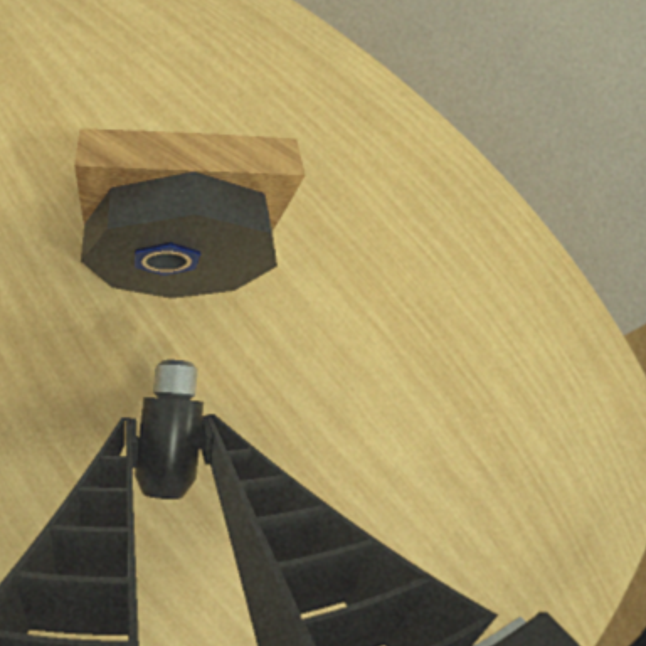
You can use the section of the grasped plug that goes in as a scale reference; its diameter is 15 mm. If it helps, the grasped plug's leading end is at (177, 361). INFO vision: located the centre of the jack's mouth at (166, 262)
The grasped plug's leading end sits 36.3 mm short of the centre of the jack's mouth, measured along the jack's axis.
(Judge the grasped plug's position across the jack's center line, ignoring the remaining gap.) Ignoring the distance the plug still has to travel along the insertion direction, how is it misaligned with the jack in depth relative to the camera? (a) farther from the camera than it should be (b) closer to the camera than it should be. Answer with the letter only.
a
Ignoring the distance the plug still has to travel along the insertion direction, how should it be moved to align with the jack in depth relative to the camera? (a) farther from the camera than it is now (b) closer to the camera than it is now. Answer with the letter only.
b
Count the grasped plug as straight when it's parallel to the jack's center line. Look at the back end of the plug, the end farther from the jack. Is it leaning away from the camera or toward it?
Away
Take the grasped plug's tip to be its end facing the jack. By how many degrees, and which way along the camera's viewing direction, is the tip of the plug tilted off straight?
2.9° toward the camera
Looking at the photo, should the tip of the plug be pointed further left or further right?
It should be pointed further left.
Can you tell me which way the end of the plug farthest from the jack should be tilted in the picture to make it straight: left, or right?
Right
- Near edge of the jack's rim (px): (166, 253)
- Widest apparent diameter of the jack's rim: 42 px
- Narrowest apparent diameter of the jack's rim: 17 px
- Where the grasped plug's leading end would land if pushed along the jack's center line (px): (177, 269)
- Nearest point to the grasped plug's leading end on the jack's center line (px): (165, 358)
